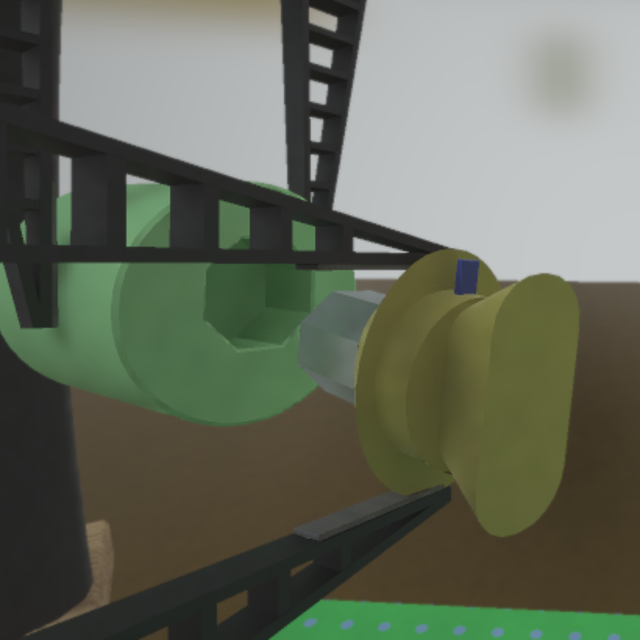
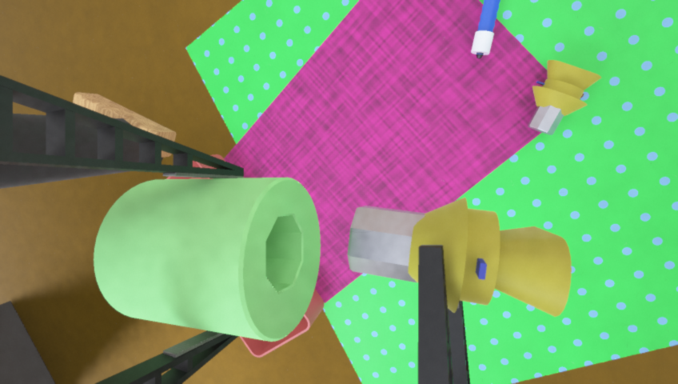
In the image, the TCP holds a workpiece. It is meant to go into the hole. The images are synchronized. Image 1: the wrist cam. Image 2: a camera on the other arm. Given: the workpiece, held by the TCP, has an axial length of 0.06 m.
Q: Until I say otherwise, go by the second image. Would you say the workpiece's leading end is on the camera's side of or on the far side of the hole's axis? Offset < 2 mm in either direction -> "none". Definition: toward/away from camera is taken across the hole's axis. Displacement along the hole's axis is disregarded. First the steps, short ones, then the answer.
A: The second image: tip at (356, 236), hole at (286, 252)
The first image: tip at (345, 338), hole at (263, 293)
Let g be the gap along the axis, d the offset away from the second image's camera, and s the offset downward in the second image
s ≈ -6.8 mm
In the second image it looks 23.9 mm out along the axis: 0.88 g + 0.48 d + 0.01 s = 23.9
In the first image it looks 8.1 mm across the axis (down is positive): 1.0 d - 0.03 s = 8.1
Solving: g = 22.9 mm, d = 7.9 mm
Answer: far side

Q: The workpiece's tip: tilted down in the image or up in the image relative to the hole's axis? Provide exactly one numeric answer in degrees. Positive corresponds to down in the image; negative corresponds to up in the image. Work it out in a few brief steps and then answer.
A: Tip at (356, 236)
50 mm back along its center line: (508, 260)
If it were straight, that would be at (511, 244)
The difference has a component of 15.8 px down in the image
At about 3.24 px/mm, that's 15.8 / 3.24 = 4.9 mm
Its tail end leans asin(4.9 / 50) = 6° that way, so its tip points up in the image
Answer: -6

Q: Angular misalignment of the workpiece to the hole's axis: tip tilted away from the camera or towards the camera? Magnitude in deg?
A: towards, 6 degrees

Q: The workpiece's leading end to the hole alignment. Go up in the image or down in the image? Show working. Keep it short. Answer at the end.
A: Tip at (356, 236), hole at (286, 252)
Gap along the axis ≈ 23.1 mm
Pushed straight in, it lands at (298, 234)
Its miss has a component of 18.6 px up in the image
Scale that way ≈ 2.75 px/mm
Offset = 18.6 / 2.75 = 6.8 mm
Answer: down
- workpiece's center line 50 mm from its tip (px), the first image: (493, 391)
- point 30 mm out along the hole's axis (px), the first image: (346, 302)
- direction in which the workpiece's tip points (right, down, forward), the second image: [-0.96, -0.11, 0.26]
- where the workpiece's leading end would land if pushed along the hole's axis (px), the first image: (283, 329)
